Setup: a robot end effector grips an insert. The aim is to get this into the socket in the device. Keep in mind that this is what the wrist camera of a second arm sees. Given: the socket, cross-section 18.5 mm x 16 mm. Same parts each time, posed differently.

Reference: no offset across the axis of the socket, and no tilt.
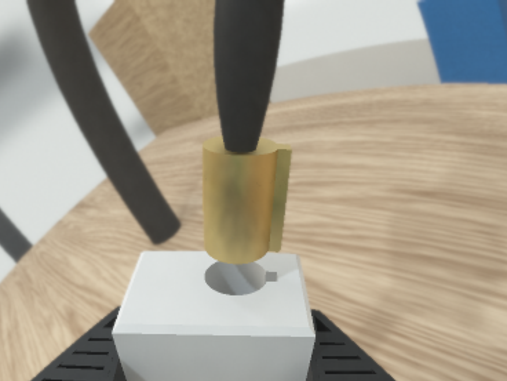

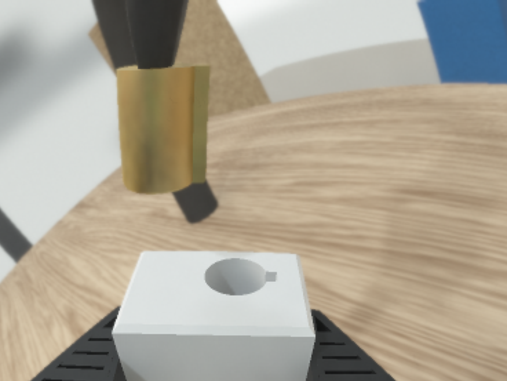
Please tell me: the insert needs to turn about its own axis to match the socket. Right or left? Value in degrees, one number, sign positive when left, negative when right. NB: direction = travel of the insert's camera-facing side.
5
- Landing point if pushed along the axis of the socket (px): (167, 274)
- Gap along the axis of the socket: 2.5 cm

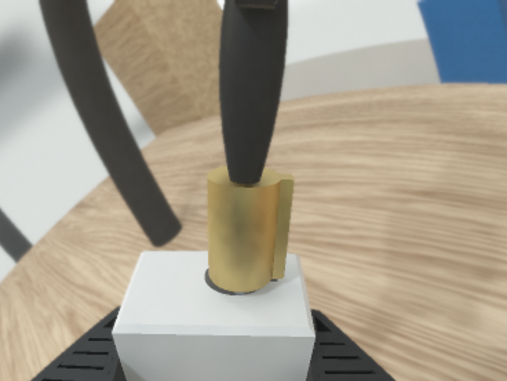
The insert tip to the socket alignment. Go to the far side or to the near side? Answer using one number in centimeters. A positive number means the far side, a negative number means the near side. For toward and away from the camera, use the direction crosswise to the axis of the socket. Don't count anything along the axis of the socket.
0.2
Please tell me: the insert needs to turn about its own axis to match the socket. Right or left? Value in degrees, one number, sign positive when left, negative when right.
2
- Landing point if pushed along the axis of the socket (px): (240, 280)
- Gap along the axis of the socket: 0.2 cm

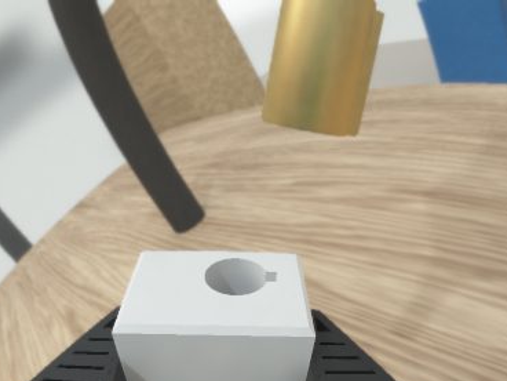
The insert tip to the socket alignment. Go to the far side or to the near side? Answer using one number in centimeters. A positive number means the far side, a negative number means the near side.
0.9
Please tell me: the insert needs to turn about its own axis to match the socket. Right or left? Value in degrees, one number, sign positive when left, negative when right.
20
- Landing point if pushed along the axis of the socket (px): (282, 301)
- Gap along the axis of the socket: 4.1 cm

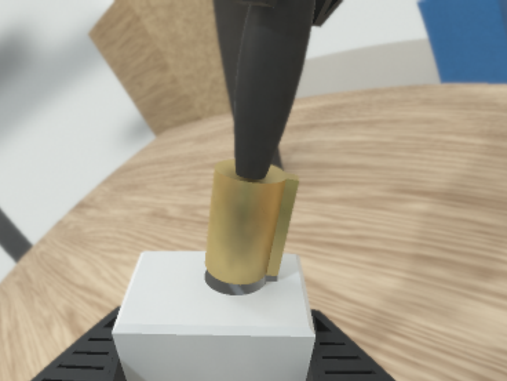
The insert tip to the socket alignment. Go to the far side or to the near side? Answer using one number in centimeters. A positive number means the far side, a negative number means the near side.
0.0
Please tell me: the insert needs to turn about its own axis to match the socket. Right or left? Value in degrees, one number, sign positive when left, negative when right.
-2
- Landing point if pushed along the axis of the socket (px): (235, 275)
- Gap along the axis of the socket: 0.3 cm

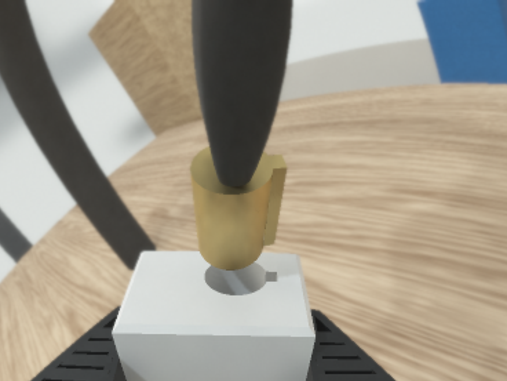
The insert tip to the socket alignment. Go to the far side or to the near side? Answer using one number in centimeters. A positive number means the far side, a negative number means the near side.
-0.1
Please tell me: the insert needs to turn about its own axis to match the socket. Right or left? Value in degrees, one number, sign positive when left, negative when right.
13
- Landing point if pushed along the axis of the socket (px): (230, 272)
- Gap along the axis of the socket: 0.8 cm

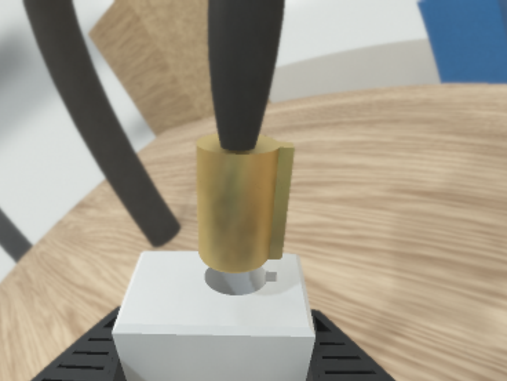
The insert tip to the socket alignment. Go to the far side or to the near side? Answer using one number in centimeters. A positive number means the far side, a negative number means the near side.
0.7
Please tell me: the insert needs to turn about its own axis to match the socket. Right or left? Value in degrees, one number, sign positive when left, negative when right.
0
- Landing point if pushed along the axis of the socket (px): (233, 292)
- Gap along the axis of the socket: 1.1 cm

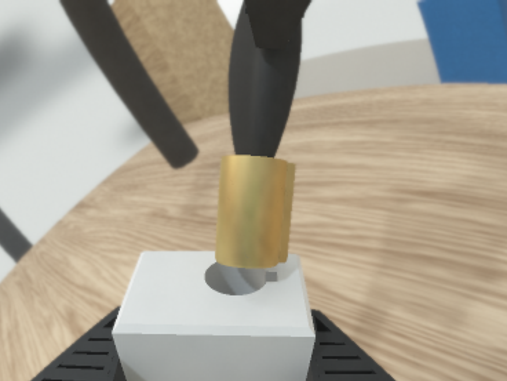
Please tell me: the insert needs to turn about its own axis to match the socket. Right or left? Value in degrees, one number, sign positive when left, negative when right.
25
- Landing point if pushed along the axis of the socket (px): (246, 276)
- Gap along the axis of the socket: 0.4 cm
